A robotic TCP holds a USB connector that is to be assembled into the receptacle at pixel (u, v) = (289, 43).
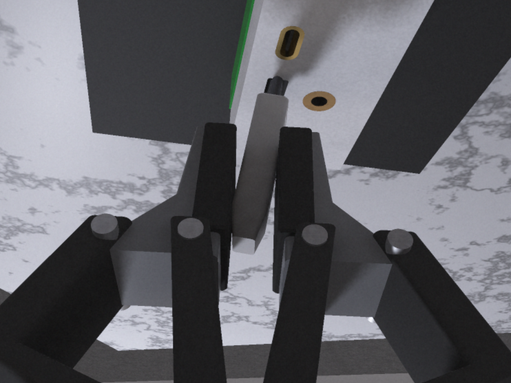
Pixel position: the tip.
(277, 86)

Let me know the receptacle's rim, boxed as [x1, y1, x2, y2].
[279, 29, 299, 56]

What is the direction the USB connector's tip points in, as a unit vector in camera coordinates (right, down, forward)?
[0.17, -0.85, 0.50]

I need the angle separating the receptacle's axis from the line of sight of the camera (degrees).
48°

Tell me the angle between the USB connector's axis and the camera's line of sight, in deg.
51°

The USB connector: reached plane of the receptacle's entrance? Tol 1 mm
yes

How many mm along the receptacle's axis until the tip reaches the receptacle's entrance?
0.3 mm

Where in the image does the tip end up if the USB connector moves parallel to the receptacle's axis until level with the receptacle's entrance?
(277, 85)

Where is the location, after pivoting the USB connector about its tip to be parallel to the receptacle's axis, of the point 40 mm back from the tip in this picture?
(271, 237)

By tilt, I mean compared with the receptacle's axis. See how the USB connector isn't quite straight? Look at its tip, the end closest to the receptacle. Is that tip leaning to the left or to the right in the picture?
Right

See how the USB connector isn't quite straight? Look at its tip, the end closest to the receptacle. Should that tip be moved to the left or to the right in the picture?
Left

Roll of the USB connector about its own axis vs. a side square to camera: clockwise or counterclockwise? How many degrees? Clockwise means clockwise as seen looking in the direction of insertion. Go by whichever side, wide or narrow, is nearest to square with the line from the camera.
counterclockwise, 4°

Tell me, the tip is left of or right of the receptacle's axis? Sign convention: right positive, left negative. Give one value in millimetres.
-2.6

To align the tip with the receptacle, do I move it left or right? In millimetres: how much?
right, 2.6 mm

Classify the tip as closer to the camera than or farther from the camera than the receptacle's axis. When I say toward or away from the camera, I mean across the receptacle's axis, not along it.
farther

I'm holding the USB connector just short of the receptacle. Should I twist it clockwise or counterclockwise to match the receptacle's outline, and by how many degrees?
Clockwise, 8 degrees.

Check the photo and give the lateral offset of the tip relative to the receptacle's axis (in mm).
15.2 mm
